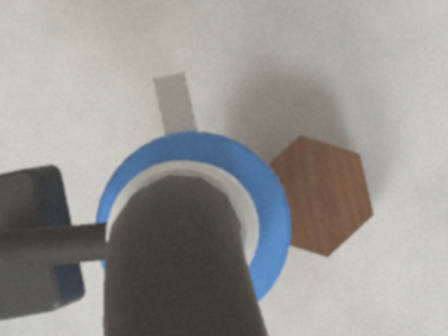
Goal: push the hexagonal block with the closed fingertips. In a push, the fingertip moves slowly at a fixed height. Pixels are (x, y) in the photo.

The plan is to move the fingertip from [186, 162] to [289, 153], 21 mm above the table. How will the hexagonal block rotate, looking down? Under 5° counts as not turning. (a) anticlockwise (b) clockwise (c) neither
b
